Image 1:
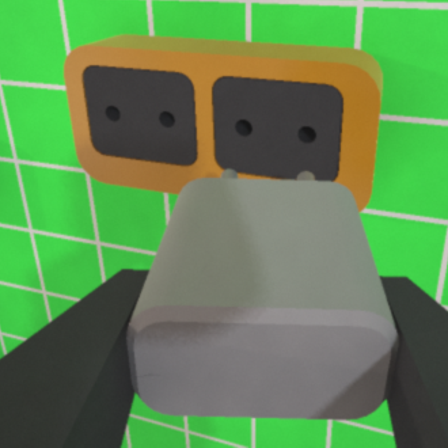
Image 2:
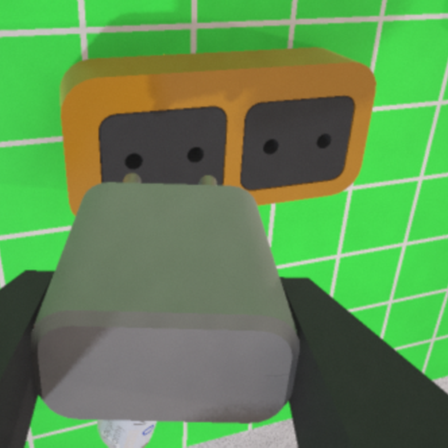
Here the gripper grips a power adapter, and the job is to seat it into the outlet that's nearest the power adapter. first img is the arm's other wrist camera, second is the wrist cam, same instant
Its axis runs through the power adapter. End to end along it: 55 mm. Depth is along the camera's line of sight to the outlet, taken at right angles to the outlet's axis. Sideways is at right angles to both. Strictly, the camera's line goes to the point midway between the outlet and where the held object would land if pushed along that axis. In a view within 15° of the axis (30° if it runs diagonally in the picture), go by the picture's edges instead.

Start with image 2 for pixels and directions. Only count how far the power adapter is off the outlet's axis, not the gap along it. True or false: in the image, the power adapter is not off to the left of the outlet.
False

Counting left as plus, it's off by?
1.6 mm

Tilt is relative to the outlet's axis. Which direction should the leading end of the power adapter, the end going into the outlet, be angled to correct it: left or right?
left

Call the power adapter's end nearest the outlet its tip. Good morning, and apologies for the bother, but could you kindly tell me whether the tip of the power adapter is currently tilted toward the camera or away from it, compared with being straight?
Away

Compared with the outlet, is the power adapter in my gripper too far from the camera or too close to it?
It's too close to the camera.

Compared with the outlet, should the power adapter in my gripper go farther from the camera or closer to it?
It should go farther from the camera.

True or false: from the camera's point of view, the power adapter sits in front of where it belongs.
True
